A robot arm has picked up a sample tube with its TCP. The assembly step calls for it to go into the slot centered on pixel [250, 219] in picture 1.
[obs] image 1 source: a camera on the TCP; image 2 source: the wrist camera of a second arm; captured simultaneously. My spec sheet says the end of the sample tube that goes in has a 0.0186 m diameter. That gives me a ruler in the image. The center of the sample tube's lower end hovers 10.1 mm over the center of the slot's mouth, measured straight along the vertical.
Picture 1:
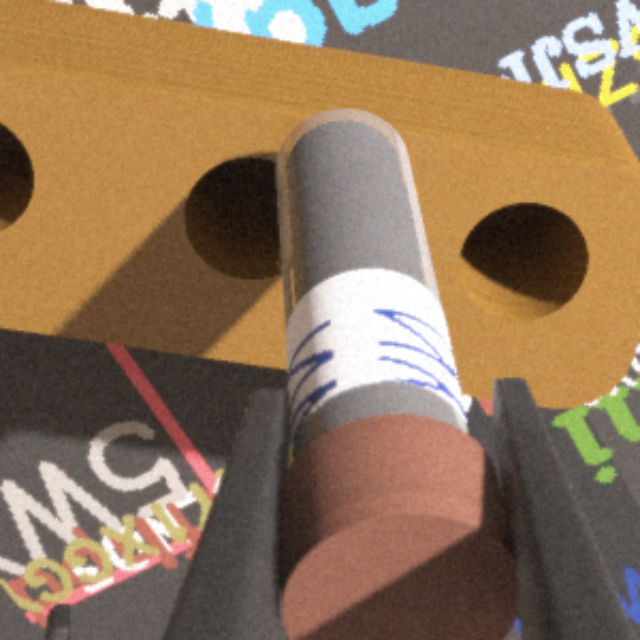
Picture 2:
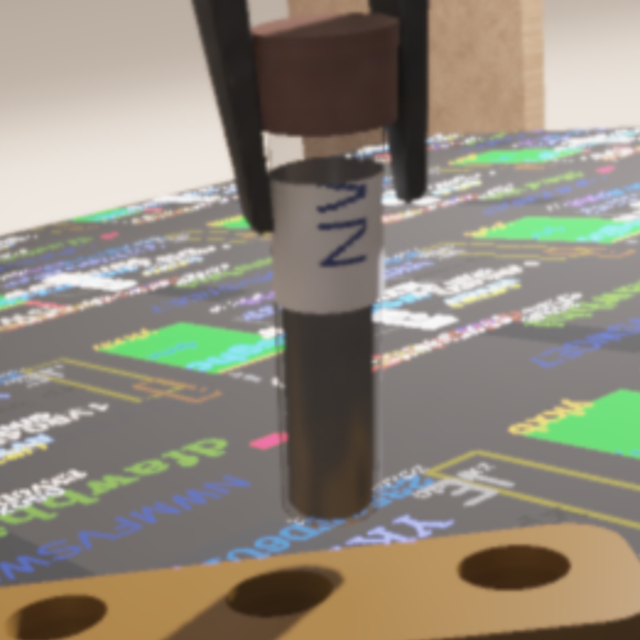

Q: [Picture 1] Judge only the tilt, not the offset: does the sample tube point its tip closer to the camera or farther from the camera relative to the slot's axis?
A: closer
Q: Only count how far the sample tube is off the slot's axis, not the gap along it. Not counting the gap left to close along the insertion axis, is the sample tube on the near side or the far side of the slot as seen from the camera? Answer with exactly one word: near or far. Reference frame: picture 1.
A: near
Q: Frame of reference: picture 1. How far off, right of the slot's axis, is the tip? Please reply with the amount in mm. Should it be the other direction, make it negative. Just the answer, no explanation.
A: 13
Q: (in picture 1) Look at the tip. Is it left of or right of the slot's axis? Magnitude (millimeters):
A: right, 13 mm
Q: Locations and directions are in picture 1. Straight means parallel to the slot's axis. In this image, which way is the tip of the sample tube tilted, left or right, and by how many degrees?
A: Left, 4 degrees
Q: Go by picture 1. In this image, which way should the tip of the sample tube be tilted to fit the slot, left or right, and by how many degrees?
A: Right, 4 degrees
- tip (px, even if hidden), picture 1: x=342, y=165
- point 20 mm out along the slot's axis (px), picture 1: x=244, y=275
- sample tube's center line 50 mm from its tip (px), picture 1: x=372, y=382
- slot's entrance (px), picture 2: x=279, y=592
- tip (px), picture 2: x=330, y=505
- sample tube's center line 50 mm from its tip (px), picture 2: x=327, y=243
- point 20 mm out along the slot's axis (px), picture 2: x=265, y=490
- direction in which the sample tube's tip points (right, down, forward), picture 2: [0.08, 0.84, 0.54]
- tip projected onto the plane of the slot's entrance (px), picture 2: x=336, y=554
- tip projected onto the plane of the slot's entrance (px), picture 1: x=341, y=140
